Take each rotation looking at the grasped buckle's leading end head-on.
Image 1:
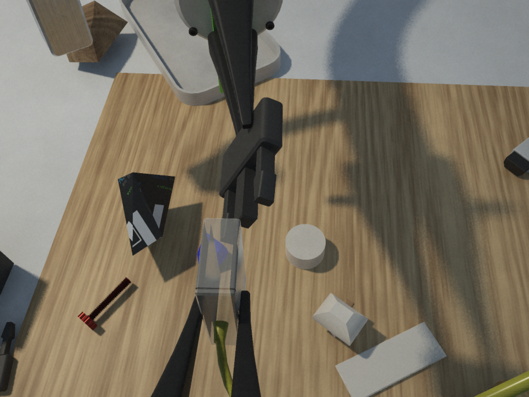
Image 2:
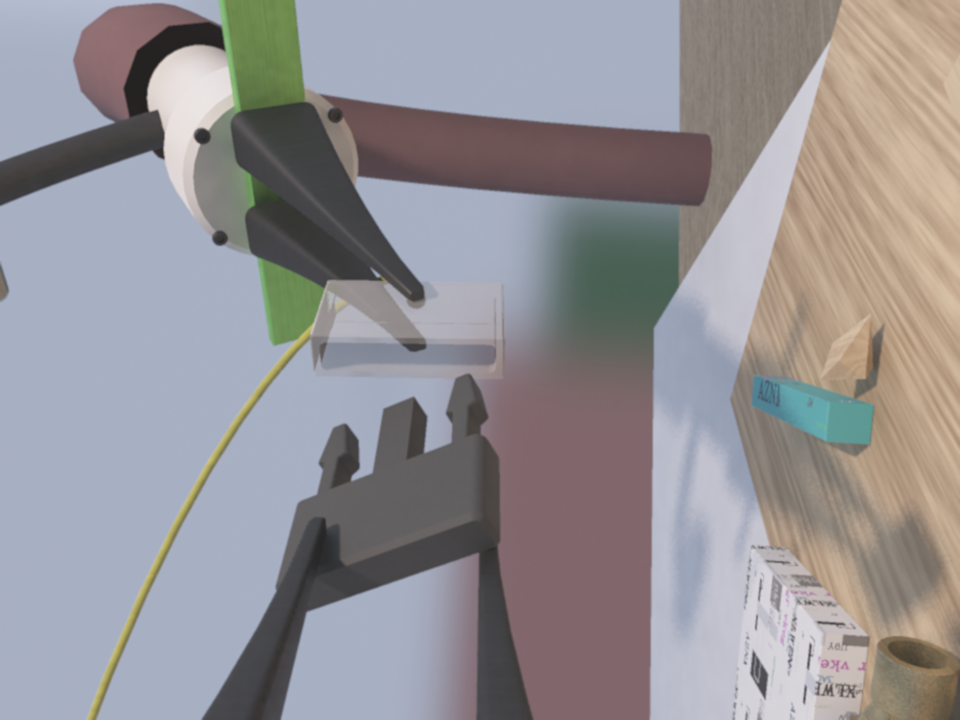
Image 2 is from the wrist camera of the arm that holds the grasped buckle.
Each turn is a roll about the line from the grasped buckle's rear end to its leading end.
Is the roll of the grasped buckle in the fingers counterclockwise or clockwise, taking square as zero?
Clockwise
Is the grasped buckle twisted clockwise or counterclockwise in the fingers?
Clockwise
